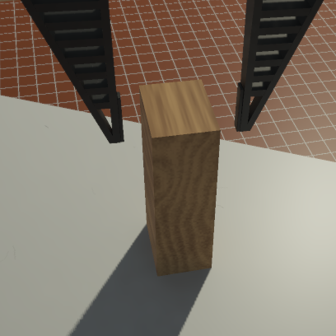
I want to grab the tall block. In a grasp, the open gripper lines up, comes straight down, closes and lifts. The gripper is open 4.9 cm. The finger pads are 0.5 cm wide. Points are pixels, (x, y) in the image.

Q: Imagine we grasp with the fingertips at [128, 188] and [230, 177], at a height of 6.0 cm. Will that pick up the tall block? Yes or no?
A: Yes
